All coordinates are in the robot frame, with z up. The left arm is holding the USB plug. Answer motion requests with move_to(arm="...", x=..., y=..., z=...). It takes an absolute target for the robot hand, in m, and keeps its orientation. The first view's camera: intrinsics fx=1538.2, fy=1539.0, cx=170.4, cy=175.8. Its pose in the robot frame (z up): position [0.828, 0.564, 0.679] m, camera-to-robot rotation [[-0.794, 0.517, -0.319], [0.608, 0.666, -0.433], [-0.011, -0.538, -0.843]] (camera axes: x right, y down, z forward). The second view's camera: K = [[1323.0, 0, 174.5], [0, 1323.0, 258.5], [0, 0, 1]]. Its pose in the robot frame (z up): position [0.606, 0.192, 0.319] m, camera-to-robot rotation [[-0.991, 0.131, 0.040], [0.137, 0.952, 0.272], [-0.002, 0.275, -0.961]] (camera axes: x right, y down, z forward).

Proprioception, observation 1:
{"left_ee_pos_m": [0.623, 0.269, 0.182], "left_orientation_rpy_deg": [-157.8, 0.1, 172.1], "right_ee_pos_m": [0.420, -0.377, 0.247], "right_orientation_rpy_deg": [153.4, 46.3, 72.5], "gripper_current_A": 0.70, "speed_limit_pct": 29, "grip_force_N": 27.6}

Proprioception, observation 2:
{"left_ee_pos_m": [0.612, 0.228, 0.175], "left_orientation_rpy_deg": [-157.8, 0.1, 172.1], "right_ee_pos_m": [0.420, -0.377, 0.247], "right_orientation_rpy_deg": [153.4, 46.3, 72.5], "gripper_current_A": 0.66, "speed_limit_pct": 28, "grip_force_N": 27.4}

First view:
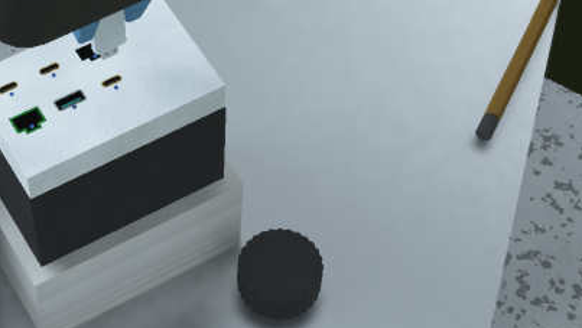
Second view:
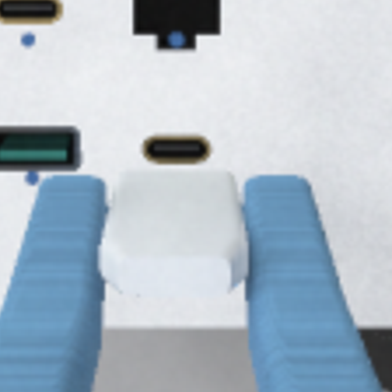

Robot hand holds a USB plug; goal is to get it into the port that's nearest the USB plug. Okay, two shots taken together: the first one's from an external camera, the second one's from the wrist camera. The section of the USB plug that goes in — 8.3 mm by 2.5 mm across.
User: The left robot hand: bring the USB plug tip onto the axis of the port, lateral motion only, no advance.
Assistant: move_to(arm="left", x=0.612, y=0.228, z=0.175)

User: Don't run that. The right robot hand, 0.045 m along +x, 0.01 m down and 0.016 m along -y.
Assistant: move_to(arm="right", x=0.465, y=-0.393, z=0.237)
